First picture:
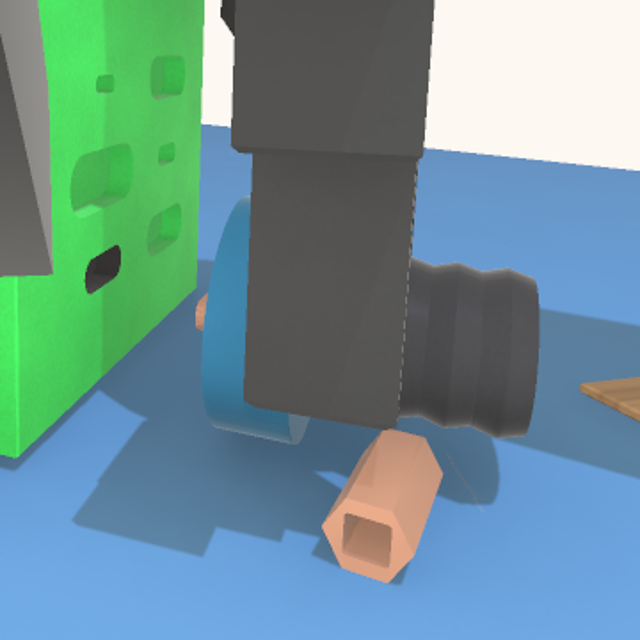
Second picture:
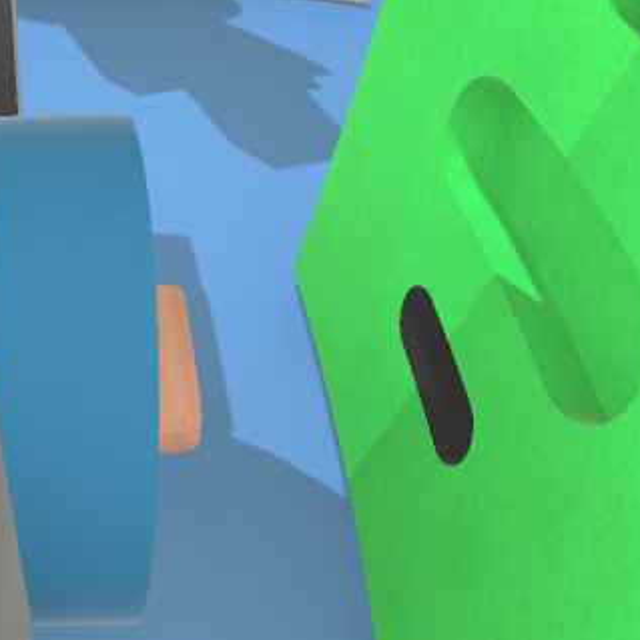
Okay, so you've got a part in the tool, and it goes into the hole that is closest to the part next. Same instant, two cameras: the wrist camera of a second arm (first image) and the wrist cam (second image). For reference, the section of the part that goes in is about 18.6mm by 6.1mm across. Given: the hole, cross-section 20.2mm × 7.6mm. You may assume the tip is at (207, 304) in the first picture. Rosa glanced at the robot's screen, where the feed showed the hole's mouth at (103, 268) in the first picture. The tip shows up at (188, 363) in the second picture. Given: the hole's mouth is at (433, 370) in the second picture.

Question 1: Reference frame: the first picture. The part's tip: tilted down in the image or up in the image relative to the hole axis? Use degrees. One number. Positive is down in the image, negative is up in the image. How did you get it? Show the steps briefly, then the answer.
Tip at (207, 304)
50 mm back along its center line: (479, 347)
If it were straight, that would be at (480, 342)
The difference has a component of 4.3 px down in the image
At about 5.66 px/mm, that's 4.3 / 5.66 = 0.8 mm
Its back end leans asin(0.8 / 50) = 1° that way, so its tip points up in the image
Final answer: -1
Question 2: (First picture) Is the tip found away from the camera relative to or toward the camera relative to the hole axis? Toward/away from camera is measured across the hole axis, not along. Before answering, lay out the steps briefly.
The first picture: tip at (207, 304), hole at (103, 268)
The second picture: tip at (188, 363), hole at (433, 370)
Let g be the gap along the axis, d the offset away from the first picture's camera, and s the offset downward in the first picture
s ≈ 4.6 mm
In the first picture it looks 21.9 mm out along the axis: 0.93 g + 0.37 d - 0.01 s = 21.9
In the second picture it looks 0.9 mm across the axis (down is positive): 0.94 d + 0.35 s = 0.9
Solving: g = 23.9 mm, d = -0.8 mm
Final answer: toward
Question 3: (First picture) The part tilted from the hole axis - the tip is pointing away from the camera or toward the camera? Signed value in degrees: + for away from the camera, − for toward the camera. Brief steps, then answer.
If it were straight, the part would be seen about 76° from end-on
It's seen about 76° from end-on
Its back end leans 76 - 76 = 0°
Final answer: 0
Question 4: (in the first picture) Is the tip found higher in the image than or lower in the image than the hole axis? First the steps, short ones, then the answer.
Tip at (207, 304), hole at (103, 268)
Gap along the axis ≈ 23.9 mm
Pushed straight in, it lands at (99, 289)
Its miss has a component of 21.2 px down in the image
Scale that way ≈ 4.66 px/mm
Offset = 21.2 / 4.66 = 4.5 mm
Final answer: lower
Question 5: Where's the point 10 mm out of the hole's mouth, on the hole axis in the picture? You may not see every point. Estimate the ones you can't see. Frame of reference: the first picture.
(147, 274)
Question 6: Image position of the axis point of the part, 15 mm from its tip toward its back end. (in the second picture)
(29, 365)
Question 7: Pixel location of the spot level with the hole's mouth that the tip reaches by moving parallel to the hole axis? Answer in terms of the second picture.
(411, 377)
